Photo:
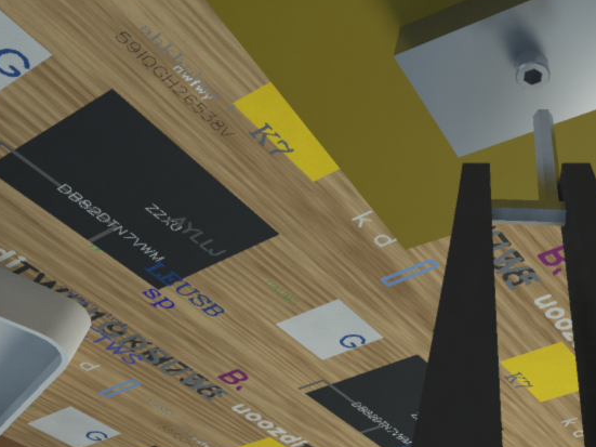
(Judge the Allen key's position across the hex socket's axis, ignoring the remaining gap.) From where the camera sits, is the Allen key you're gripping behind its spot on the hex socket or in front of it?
Behind
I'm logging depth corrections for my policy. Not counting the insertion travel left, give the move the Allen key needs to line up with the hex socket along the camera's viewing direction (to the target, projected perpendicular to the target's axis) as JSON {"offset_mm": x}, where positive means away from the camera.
{"offset_mm": -6.7}
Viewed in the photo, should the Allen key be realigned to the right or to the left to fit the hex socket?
Left
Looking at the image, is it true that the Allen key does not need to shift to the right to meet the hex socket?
Yes
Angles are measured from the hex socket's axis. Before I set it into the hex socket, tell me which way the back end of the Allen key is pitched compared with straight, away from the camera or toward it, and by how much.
Toward the camera by 5°
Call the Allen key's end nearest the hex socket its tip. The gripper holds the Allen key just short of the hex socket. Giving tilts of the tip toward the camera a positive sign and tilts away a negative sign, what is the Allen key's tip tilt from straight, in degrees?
-5°
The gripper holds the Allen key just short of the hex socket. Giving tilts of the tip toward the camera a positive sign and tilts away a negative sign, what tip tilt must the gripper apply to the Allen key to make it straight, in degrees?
+5°
